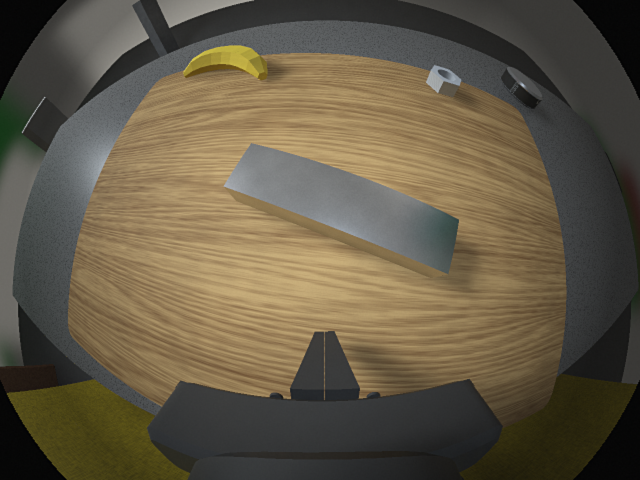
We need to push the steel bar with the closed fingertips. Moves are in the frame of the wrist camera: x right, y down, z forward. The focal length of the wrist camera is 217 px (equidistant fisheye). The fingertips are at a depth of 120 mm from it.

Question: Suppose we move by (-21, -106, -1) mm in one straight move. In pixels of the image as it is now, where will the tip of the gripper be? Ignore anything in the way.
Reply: (289, 155)

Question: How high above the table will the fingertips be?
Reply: 41 mm

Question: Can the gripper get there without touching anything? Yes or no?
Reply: Yes

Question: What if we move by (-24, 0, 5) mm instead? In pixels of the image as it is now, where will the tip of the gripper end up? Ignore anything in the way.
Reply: (285, 332)
